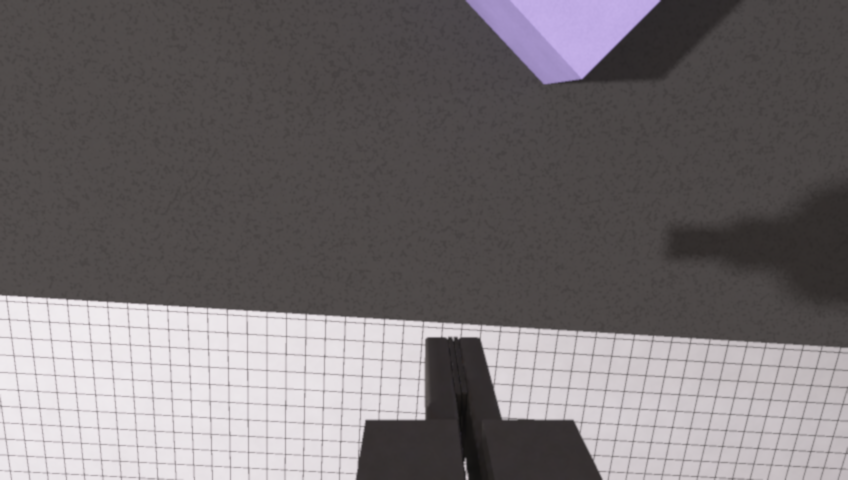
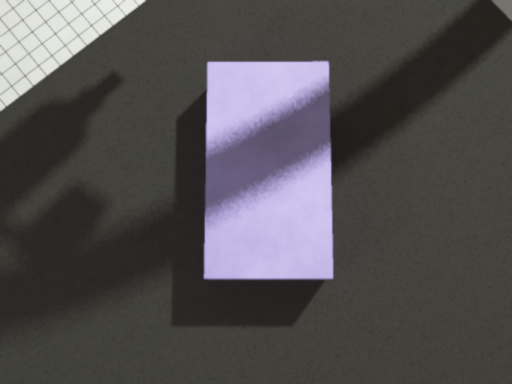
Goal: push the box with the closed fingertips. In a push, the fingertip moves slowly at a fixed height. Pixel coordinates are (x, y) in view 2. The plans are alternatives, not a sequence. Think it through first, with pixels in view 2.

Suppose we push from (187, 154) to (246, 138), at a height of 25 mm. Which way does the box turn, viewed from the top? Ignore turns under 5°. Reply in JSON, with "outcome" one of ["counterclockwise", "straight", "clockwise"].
Center of mass: (267, 172)
Looking along the push, its line passes 41 mm left of the center of mass.
Pushing on the left turns it clockwise.
Answer: {"outcome": "clockwise"}

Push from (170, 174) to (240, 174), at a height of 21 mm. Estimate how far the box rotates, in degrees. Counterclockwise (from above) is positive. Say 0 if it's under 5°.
Center of mass: (267, 172)
The line of the push goes through the center of mass.
That leaves almost no lever to turn it.
Answer: 0
